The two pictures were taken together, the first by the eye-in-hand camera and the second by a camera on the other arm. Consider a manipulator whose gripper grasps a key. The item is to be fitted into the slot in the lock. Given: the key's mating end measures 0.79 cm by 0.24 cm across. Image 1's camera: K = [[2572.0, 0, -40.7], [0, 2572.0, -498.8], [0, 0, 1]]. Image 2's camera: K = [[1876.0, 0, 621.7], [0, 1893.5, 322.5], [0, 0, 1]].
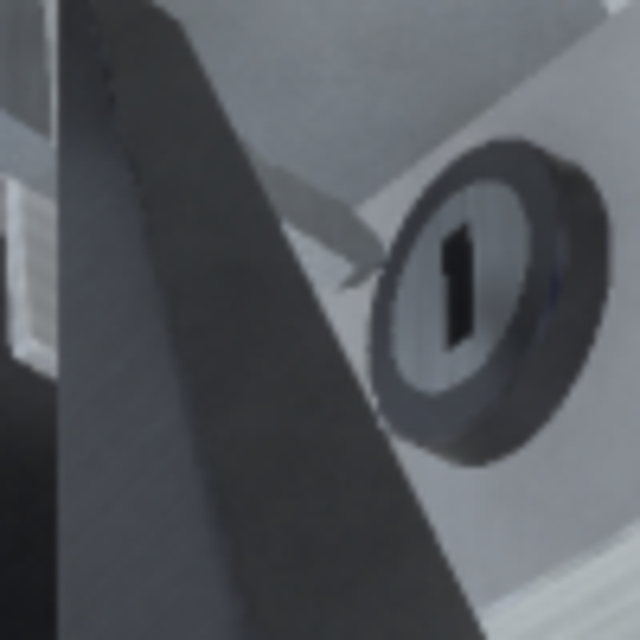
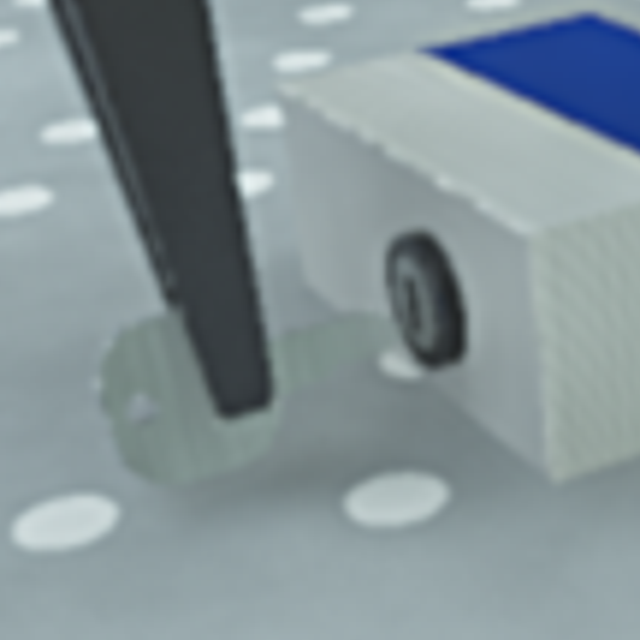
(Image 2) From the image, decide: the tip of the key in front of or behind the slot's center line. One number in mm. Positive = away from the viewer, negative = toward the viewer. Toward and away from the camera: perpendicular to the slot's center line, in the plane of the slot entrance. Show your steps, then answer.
Image 2: tip at (398, 330), slot at (413, 303)
Image 1: tip at (371, 260), slot at (458, 285)
Let g be the gap along the axis, d the offset away from image 2's camera, and s the offset downward in image 2
s ≈ 3.1 mm
In image 2 it looks 3.1 mm out along the axis: 0.94 g + 0.35 d = 3.1
In image 1 it looks 1.0 mm across the axis (down is positive): -0.91 d - 0.42 s = 1.0
Solving: g = 4.2 mm, d = -2.5 mm
So: -2.5
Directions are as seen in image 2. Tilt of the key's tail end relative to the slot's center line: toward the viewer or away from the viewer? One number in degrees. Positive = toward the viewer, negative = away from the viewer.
-6
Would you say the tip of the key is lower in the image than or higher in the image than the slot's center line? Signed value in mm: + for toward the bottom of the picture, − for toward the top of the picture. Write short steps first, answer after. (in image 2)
Tip at (398, 330), slot at (413, 303)
Gap along the axis ≈ 4.2 mm
Pushed straight in, it lands at (425, 322)
Its miss has a component of 21.4 px toward the bottom of the picture
Scale that way ≈ 7.0 px/mm
Offset = 21.4 / 7.0 = 3.1 mm
So: +3.1
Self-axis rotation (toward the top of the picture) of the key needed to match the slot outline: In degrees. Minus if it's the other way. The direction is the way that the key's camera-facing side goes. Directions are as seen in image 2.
-18
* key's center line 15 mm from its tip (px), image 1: (192, 149)
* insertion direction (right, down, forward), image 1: [0.85, 0.46, 0.24]
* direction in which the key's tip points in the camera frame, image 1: [0.80, 0.55, 0.26]
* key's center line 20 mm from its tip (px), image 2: (263, 371)
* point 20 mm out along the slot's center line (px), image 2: (283, 341)
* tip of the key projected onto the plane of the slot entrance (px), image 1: (424, 286)
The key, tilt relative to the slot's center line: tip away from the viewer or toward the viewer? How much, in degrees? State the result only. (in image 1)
2° away
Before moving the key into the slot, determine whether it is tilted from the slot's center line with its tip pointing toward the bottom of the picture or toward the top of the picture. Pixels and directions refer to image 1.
down
